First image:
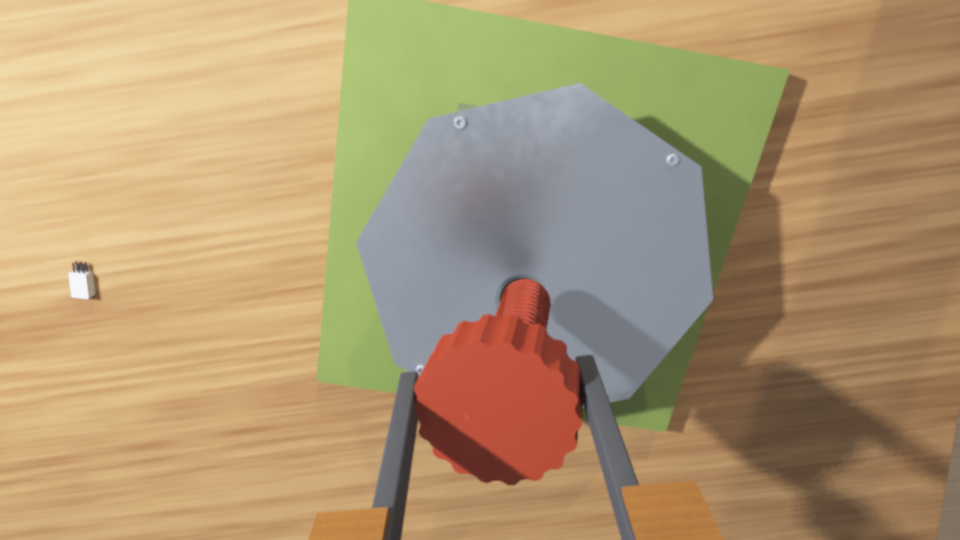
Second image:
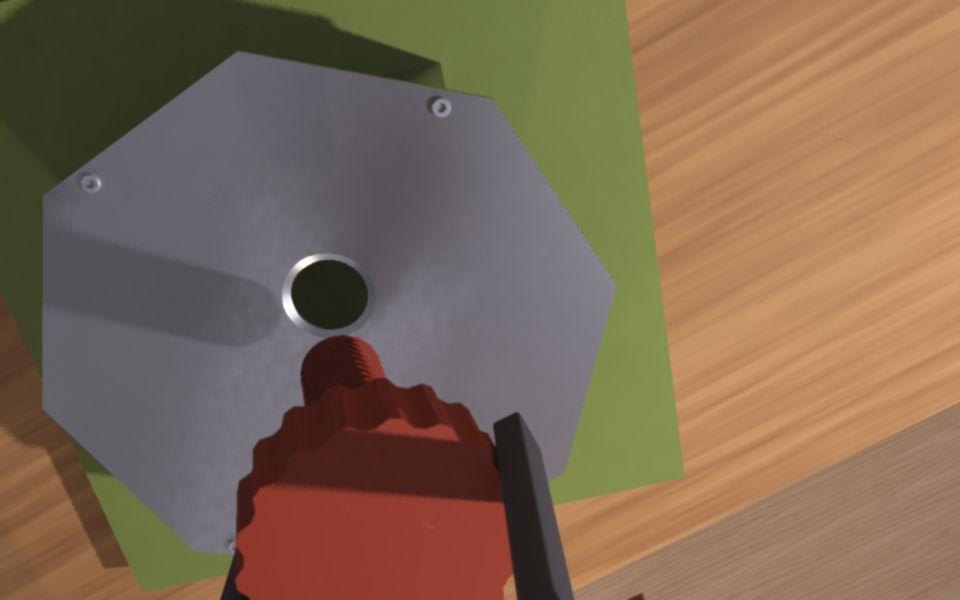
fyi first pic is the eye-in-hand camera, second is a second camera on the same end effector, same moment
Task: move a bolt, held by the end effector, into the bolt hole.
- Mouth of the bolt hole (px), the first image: [522, 299]
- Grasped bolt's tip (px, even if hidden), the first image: [526, 300]
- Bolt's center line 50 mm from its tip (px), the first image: [508, 365]
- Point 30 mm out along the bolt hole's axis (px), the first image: [527, 330]
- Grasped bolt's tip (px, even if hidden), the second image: [340, 371]
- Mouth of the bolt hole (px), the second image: [329, 296]
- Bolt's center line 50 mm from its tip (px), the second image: [365, 471]
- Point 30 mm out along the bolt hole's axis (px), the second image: [318, 348]
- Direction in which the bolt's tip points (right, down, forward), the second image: [-0.25, -0.31, 0.92]
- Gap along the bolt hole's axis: 24 mm
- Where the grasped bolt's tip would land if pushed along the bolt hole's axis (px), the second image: [346, 328]
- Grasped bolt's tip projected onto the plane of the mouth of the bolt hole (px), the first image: [522, 278]

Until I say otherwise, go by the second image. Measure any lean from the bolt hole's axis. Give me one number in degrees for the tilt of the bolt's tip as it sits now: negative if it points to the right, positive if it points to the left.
+9°

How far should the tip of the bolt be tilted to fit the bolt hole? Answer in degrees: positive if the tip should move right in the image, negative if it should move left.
+9°

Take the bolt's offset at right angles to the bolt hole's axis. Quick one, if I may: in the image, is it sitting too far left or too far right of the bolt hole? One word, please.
right

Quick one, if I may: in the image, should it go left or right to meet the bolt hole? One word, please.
left

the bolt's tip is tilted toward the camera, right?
no

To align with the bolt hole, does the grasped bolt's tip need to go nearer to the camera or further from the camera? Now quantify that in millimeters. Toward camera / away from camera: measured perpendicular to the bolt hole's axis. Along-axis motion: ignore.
Nearer, 8 mm

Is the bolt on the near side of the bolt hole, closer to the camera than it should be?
No

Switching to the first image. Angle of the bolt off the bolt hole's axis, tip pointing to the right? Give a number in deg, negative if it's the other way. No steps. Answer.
11
